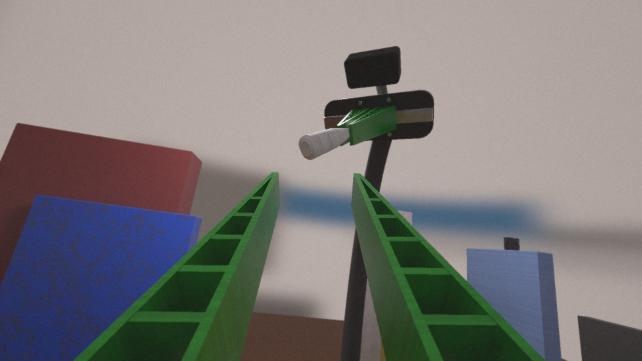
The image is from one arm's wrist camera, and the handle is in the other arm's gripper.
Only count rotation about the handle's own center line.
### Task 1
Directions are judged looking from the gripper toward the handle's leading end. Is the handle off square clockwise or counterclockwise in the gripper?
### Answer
Clockwise

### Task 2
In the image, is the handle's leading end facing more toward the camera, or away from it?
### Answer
Toward

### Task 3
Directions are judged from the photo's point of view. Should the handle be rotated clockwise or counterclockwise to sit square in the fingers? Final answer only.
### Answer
Clockwise
